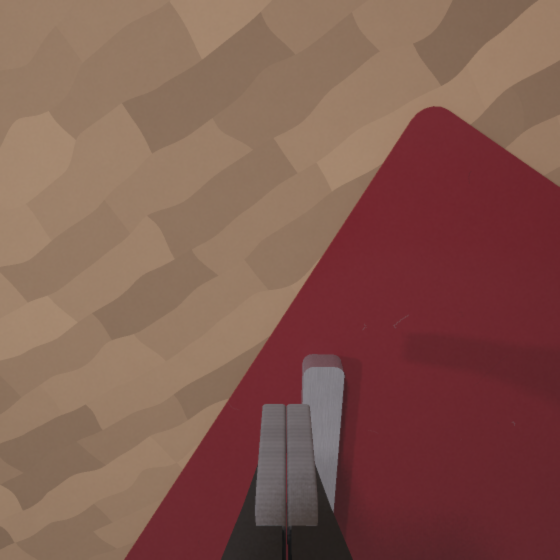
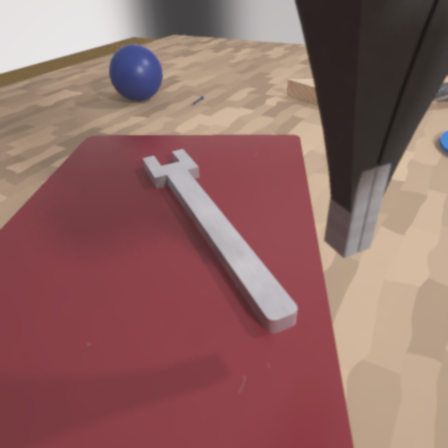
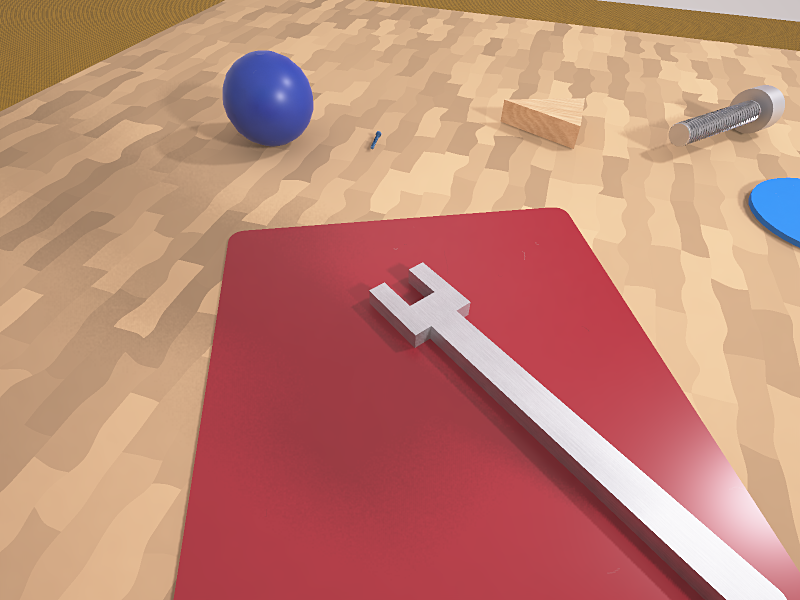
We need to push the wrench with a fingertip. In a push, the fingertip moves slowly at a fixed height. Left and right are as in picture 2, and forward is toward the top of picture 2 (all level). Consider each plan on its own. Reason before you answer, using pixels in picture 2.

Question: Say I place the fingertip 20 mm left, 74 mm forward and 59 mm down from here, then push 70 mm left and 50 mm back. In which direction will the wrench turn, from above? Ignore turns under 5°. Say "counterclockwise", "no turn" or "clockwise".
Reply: Center of mass: (201, 210)
Path: (274, 242) to (163, 301)
Looking along the push, its line passes 64 mm left of the center of mass.
Pushing on the left turns it clockwise.
Answer: clockwise

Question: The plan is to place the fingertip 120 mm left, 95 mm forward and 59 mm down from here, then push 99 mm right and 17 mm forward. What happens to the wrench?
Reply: Center of mass: (201, 210)
Path: (135, 228) to (268, 210)
Looking along the push, its line passes 12 mm right of the center of mass.
Pushing on the right turns it counterclockwise.
Answer: It slides, and turns counterclockwise by about 20° (seen from above).

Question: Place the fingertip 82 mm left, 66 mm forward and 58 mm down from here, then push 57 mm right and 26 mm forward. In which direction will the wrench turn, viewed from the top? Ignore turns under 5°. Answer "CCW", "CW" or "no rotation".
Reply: Center of mass: (201, 210)
Path: (183, 252) to (265, 226)
Looking along the push, its line passes 41 mm right of the center of mass.
Pushing on the right turns it counterclockwise.
Answer: CCW

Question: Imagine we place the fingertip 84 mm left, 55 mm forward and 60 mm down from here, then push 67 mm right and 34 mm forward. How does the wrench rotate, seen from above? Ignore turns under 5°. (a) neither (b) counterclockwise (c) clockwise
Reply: Center of mass: (201, 210)
Path: (178, 265) to (275, 229)
Looking along the push, its line passes 48 mm right of the center of mass.
Pushing on the right turns it counterclockwise.
Answer: b

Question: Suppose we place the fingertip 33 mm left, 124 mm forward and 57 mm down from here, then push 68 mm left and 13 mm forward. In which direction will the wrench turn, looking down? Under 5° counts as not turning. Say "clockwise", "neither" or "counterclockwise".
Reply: Center of mass: (201, 210)
Path: (251, 201) to (167, 195)
Looking along the push, its line passes 16 mm right of the center of mass.
Pushing on the right turns it counterclockwise.
Answer: counterclockwise
